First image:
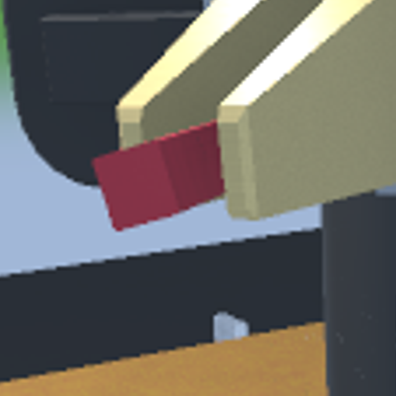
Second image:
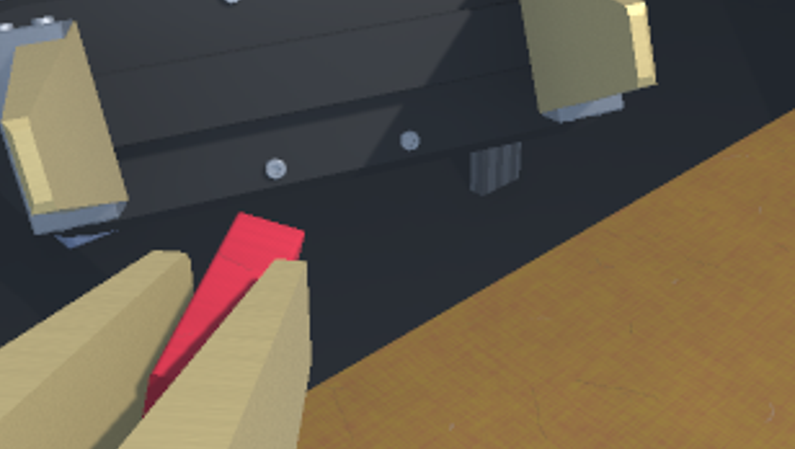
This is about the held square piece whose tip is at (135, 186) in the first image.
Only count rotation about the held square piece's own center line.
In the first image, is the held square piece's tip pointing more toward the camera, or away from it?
toward

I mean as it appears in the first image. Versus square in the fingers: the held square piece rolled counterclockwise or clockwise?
counterclockwise

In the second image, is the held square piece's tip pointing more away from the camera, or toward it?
away

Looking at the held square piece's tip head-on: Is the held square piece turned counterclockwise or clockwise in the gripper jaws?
counterclockwise

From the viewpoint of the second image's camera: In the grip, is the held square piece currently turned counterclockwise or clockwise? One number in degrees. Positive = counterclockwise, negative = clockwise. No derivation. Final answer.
-15
